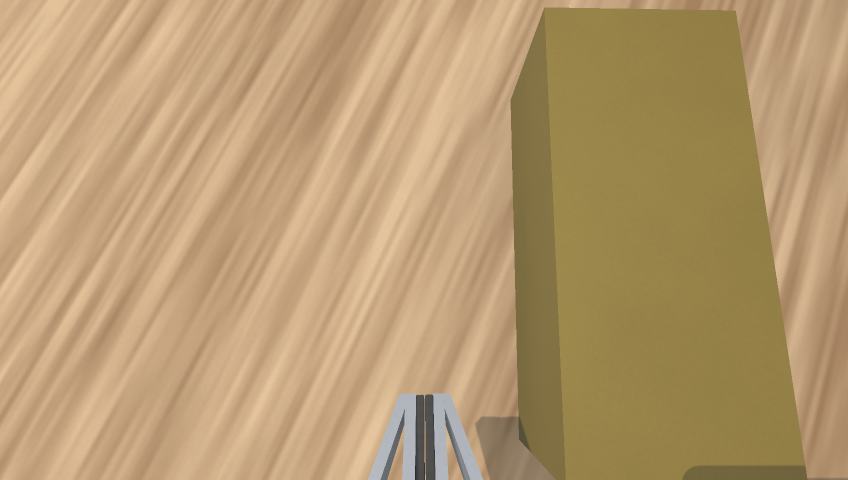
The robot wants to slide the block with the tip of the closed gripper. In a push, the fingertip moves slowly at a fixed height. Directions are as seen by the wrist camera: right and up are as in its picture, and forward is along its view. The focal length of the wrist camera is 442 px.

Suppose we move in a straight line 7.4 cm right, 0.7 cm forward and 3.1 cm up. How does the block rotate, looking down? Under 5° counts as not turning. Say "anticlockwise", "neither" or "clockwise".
anticlockwise

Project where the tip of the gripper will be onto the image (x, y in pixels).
[700, 272]

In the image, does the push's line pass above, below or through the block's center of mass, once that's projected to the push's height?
Below it

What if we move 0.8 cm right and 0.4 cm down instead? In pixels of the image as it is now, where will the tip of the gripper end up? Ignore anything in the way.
[457, 413]

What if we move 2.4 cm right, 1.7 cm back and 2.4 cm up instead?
[538, 315]

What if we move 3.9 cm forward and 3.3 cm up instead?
[424, 261]

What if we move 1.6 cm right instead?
[488, 399]

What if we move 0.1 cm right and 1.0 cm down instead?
[426, 437]

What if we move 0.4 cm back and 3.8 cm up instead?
[424, 249]
